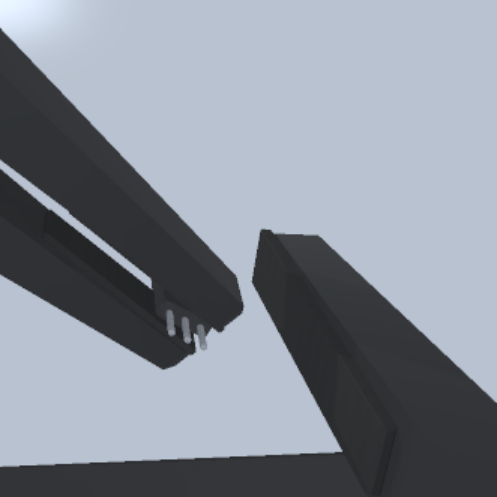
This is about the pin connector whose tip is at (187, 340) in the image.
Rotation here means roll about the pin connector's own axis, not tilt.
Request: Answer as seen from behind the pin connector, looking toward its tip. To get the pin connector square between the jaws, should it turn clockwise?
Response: no

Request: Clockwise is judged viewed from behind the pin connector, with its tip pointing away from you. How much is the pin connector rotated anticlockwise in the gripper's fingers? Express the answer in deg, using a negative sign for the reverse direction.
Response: -16

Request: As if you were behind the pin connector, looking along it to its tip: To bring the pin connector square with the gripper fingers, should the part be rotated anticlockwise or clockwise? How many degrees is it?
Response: anticlockwise, 16°

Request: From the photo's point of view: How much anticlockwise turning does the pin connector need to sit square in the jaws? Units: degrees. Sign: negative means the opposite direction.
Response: -16
